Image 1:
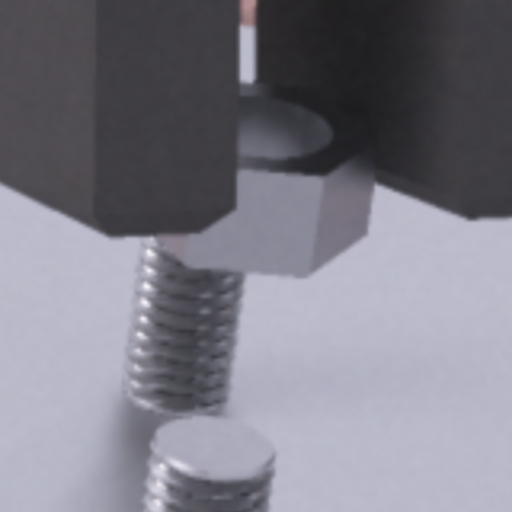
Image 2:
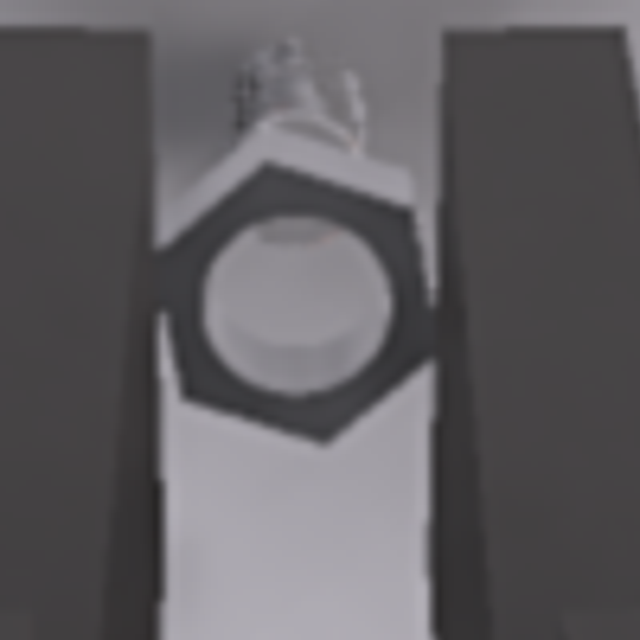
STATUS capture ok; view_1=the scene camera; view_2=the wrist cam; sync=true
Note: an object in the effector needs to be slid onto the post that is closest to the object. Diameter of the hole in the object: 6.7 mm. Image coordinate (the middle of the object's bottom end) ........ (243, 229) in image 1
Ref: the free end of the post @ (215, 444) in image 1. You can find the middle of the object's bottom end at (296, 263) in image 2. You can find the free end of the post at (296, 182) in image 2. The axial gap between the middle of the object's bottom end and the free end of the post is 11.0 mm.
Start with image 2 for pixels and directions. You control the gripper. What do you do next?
It's lined up and straight, so guide it straight on.
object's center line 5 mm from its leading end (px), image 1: (257, 128)
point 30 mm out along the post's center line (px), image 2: (296, 439)
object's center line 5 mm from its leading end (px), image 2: (296, 304)
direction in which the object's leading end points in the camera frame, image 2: [0.00, -0.14, 0.99]
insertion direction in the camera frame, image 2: [0.00, -0.14, 0.99]
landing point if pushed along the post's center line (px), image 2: (296, 184)
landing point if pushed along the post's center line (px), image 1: (214, 443)
